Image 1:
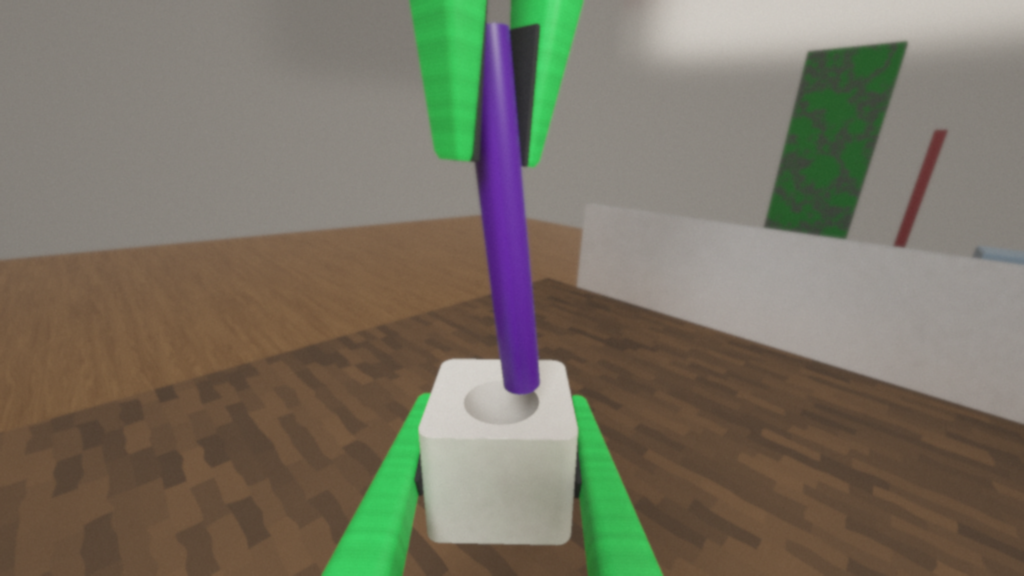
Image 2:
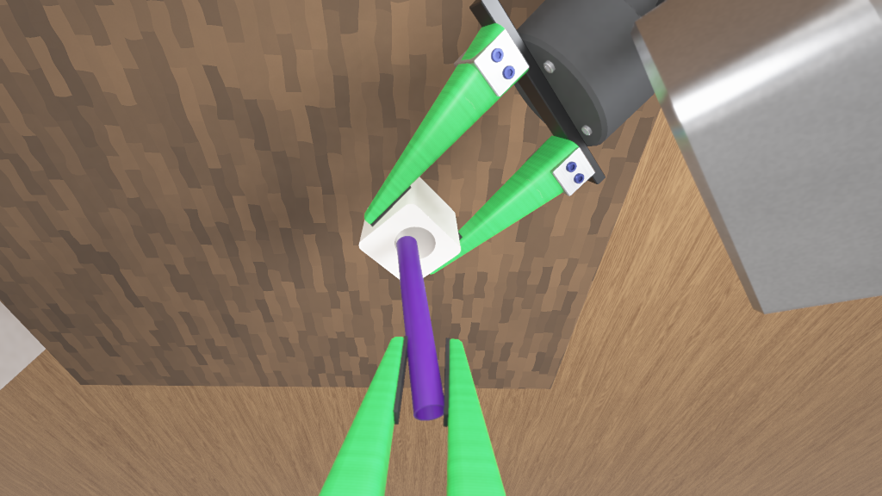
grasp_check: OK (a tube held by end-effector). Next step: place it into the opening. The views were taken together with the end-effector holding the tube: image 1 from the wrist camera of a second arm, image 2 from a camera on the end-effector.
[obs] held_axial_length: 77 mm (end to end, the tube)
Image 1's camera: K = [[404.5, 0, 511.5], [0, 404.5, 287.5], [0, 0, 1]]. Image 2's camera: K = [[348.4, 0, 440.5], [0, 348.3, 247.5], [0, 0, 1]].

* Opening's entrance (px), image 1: [501, 400]
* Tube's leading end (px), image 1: [521, 383]
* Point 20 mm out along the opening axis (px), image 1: [501, 328]
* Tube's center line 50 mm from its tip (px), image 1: [499, 179]
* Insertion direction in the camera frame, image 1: [0.00, 0.95, 0.32]
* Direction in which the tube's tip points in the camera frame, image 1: [0.10, 0.92, 0.37]
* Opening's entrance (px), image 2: [415, 243]
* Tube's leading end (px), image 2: [406, 244]
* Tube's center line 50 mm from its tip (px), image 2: [419, 335]
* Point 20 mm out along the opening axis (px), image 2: [414, 272]
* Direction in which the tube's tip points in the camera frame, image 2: [-0.16, -0.63, 0.76]
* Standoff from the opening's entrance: 5 mm
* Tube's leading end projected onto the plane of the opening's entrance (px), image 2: [407, 237]
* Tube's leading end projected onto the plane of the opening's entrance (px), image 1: [521, 400]
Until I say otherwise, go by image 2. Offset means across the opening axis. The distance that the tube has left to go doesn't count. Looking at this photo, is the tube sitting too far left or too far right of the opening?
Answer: It's sitting too far left.
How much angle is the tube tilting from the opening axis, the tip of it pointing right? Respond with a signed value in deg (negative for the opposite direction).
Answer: -7
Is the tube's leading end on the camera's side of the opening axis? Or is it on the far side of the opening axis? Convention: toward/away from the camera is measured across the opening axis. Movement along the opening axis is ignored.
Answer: Camera's side
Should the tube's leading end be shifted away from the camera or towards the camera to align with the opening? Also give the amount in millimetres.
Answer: Away, 3 mm
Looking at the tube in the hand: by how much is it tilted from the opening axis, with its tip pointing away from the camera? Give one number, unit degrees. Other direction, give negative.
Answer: -2
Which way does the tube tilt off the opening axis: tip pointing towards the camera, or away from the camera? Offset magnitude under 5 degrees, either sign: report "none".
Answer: none
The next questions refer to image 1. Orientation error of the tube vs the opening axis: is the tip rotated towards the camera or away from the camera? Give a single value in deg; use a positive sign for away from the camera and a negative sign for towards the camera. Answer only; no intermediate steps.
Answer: 3
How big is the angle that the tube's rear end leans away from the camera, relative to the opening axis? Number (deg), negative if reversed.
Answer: -3
